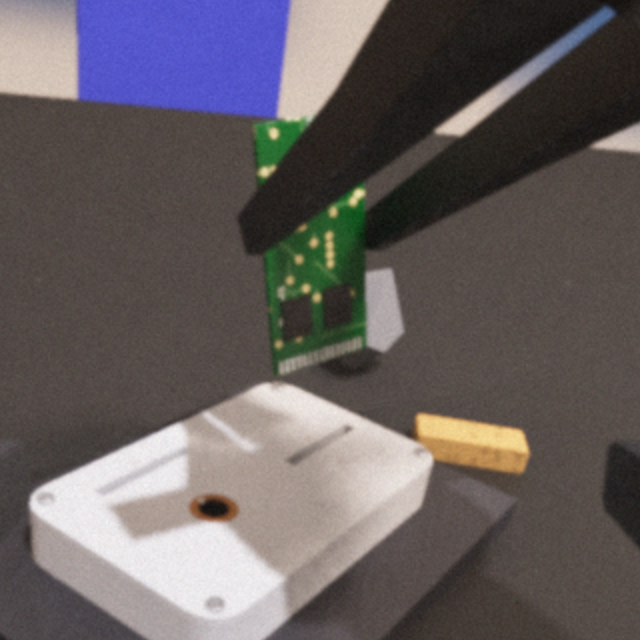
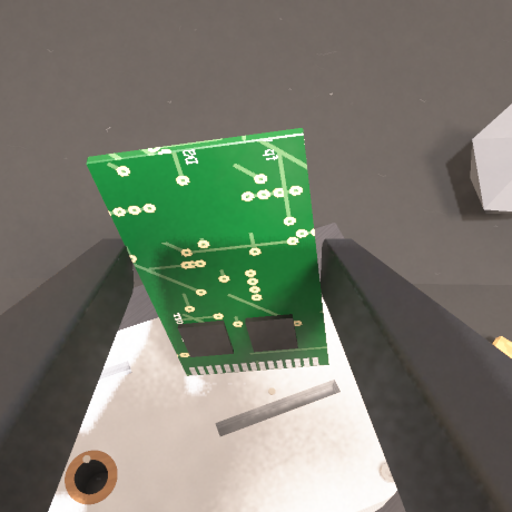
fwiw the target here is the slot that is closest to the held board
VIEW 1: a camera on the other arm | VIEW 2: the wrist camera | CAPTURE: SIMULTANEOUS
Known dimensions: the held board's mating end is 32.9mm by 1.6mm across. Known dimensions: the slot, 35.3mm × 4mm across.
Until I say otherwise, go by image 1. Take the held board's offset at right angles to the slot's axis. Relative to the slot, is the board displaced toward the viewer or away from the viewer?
Toward the viewer
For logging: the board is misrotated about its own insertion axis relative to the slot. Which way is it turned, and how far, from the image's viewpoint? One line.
clockwise 20 degrees
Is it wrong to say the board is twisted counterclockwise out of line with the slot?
Yes
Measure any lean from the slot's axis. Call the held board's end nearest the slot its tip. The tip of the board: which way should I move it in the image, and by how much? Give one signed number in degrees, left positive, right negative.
12°
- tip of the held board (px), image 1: [321, 360]
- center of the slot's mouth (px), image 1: [321, 443]
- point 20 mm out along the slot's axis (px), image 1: [331, 387]
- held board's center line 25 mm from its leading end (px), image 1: [317, 278]
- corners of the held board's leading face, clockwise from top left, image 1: [273, 375], [364, 345], [367, 346], [276, 377]
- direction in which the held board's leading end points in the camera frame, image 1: [0.05, 0.85, 0.52]
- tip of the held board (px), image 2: [256, 367]
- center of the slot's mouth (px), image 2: [278, 407]
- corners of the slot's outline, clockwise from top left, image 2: [215, 423], [334, 379], [340, 391], [220, 436]
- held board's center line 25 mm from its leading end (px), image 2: [238, 306]
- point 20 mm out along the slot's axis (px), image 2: [282, 380]
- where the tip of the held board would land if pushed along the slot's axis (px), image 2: [255, 411]
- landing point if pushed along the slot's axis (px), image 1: [306, 448]
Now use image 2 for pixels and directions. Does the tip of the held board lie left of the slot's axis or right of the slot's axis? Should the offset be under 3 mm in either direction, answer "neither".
left
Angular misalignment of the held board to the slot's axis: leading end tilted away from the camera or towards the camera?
towards
